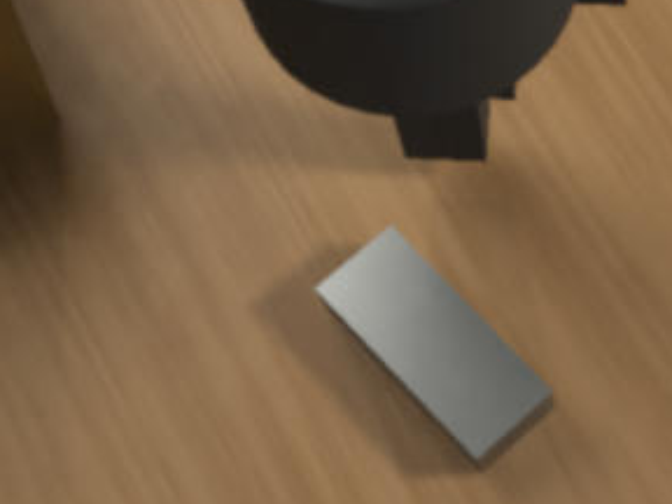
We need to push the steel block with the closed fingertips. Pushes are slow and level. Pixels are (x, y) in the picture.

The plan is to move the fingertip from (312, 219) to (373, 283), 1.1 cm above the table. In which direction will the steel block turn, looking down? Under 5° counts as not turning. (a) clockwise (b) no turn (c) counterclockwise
b
